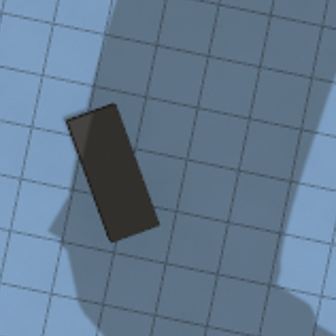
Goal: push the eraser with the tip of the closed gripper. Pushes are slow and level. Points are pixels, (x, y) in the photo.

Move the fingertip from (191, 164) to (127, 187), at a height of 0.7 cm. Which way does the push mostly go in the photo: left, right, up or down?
left

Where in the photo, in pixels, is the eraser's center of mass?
(112, 172)

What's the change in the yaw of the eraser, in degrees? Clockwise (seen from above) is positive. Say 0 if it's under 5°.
25
